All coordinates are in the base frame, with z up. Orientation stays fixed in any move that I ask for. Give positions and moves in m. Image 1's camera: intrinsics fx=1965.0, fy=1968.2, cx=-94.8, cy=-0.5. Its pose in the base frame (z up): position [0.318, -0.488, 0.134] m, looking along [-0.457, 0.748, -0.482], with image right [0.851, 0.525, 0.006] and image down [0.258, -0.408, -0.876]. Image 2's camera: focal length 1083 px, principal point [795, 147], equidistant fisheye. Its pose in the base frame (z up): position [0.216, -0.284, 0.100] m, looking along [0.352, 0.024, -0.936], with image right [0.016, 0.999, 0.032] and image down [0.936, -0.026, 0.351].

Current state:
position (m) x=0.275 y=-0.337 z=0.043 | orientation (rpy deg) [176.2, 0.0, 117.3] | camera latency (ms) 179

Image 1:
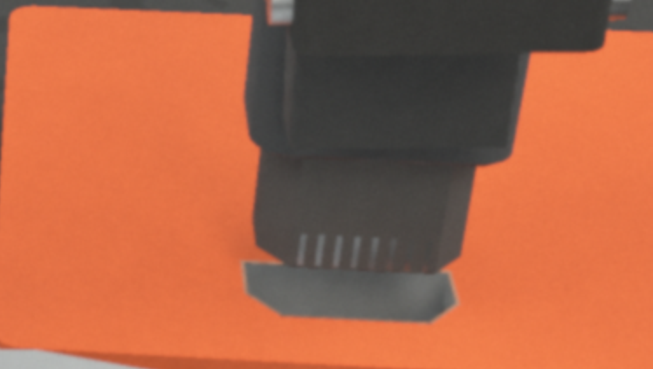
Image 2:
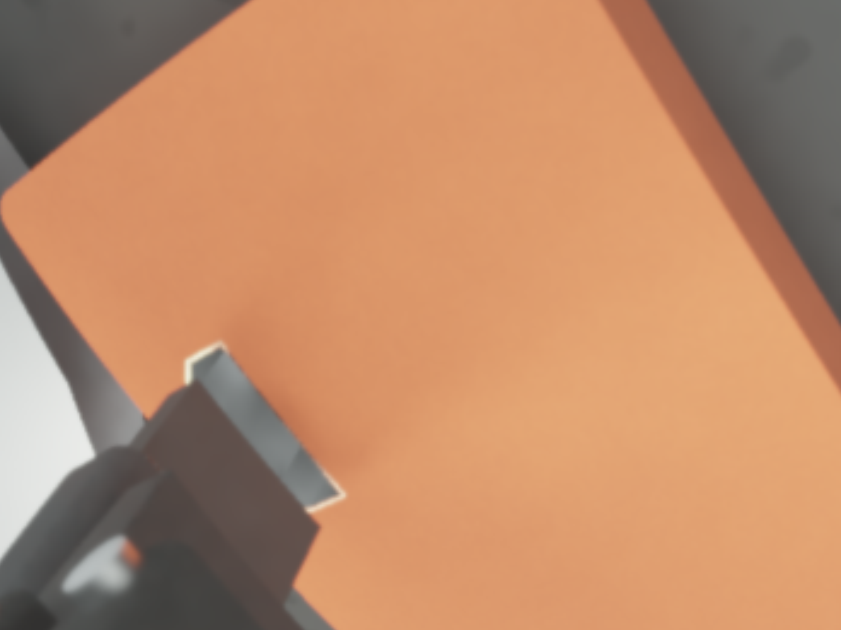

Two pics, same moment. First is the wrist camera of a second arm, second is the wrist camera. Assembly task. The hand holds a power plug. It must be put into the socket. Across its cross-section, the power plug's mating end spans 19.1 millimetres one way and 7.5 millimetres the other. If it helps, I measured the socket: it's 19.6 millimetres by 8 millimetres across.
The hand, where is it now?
x=0.275 y=-0.337 z=0.043
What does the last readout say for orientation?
[176.2, 0.0, 117.3]
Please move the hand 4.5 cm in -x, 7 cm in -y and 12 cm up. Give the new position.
x=0.230 y=-0.407 z=0.163
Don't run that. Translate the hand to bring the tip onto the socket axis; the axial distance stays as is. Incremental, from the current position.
x=0.000 y=0.000 z=0.000
